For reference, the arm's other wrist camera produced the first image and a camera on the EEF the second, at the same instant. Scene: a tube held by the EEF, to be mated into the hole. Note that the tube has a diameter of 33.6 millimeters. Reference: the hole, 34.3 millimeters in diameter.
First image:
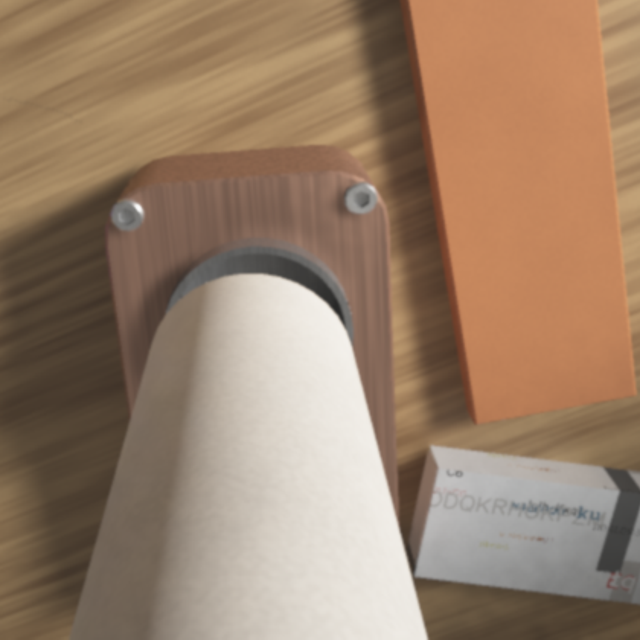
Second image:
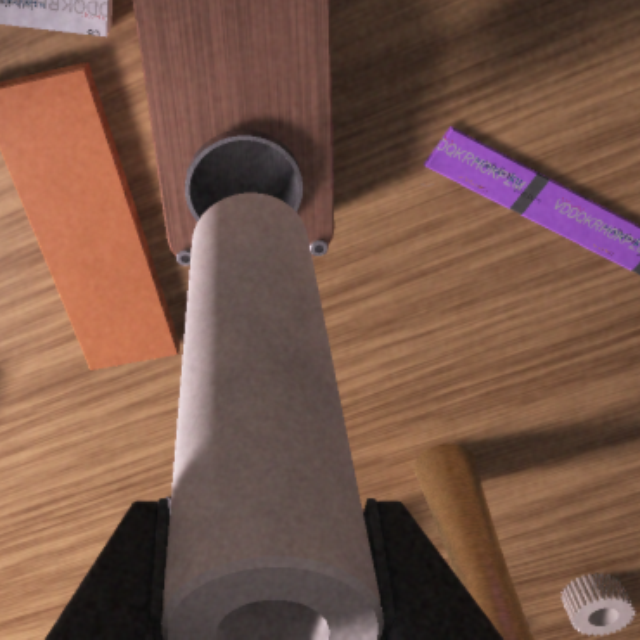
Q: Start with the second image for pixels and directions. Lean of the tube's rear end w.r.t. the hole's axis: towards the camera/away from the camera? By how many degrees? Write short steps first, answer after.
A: If it were straight, the tube would be seen about 30° from end-on
It's seen about 30° from end-on
Its rear end leans 30 - 30 = 0°
=> 0 deg
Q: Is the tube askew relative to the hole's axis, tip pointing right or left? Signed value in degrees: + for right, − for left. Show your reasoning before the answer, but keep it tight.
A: Tip at [250, 244]
50 mm back along its center line: [256, 355]
If it were straight, that would be at [256, 355]
The difference has a component of 0.2 px right
At about 4.37 px/mm, that's 0.2 / 4.37 = 0.0 mm
Its rear end leans asin(0.0 / 50) = 0° that way
=> 0
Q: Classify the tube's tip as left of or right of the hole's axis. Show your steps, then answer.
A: Tip at [250, 244], hole at [243, 190]
Gap along the axis ≈ 24.2 mm
Pushed straight in, it lands at [247, 206]
Its miss has a component of 3.3 px right
Scale that way ≈ 3.16 px/mm
Offset = 3.3 / 3.16 = 1.0 mm
=> right
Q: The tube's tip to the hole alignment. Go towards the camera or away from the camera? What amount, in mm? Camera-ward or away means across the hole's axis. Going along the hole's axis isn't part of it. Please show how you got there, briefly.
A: The second image: tip at [250, 244], hole at [243, 190]
The first image: tip at [250, 369], hole at [258, 336]
Let g be the gap along the axis, d the offset away from the second image's camera, and s the offset to the right in the second image
s ≈ 1.0 mm
In the second image it looks 15.7 mm out along the axis: 0.44 g + 0.9 d = 15.7
In the first image it looks 5.4 mm out along the axis: 0.43 g - 0.9 d + 0.03 s = 5.4
Solving: g = 24.2 mm, d = 5.6 mm
=> towards, 5.6 mm
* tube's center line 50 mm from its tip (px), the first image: [248, 600]
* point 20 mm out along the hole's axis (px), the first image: [258, 387]
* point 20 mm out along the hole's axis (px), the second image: [245, 221]
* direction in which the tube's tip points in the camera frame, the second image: [0.00, -0.48, 0.88]
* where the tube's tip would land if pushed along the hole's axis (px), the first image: [251, 309]
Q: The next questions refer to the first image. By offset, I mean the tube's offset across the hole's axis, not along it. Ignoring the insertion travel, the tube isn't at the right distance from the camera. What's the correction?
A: Move it farther from the camera.
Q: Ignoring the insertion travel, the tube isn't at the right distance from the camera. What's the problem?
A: It's too close to the camera.
